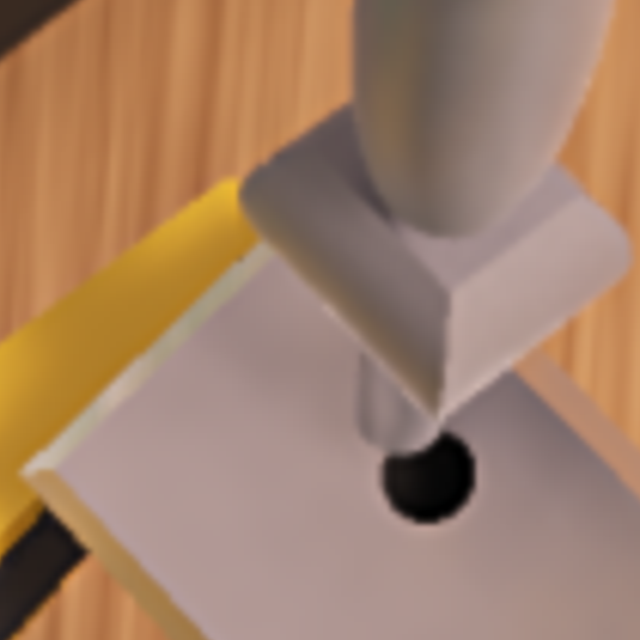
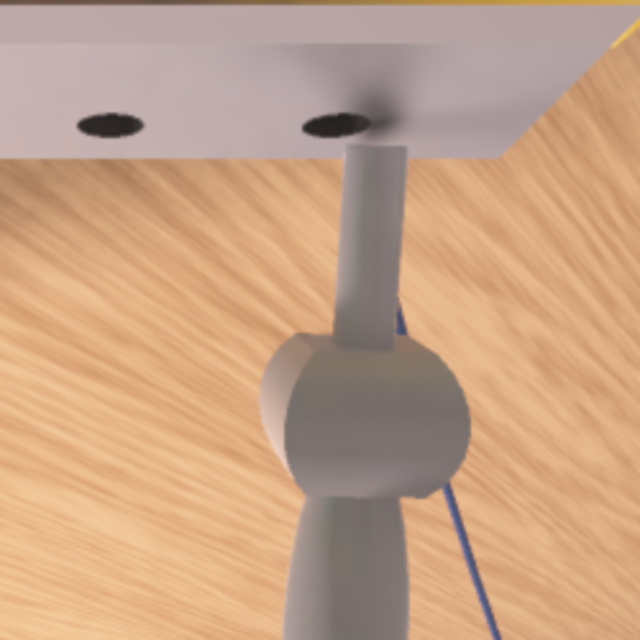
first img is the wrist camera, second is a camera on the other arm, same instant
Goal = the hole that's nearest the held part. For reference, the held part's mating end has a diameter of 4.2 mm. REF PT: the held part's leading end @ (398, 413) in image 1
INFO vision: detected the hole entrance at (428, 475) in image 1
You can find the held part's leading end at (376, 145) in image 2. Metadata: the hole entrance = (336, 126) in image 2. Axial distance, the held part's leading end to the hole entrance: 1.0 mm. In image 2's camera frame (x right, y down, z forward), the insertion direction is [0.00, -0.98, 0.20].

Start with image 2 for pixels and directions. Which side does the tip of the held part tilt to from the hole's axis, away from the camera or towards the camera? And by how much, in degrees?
towards, 21°
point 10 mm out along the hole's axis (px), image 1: (381, 439)
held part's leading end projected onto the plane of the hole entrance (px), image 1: (402, 417)
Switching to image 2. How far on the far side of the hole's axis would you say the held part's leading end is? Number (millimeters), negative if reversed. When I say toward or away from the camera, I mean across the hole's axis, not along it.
1.6
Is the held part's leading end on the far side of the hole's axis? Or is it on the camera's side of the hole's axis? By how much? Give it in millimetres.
far side, 1.6 mm
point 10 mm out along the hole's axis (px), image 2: (342, 272)
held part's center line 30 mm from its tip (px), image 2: (348, 573)
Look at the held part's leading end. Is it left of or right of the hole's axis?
right
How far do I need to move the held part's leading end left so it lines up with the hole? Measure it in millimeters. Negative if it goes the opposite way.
2.5
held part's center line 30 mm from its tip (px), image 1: (465, 82)
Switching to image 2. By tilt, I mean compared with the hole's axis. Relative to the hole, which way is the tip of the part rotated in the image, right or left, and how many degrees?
Right, 6 degrees
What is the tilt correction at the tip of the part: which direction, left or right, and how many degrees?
Left, 6°
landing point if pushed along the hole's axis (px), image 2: (375, 131)
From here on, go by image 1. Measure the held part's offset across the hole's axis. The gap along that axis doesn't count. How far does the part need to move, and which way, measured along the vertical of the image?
2.8 mm toward the bottom
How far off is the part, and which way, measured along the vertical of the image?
2.8 mm toward the top
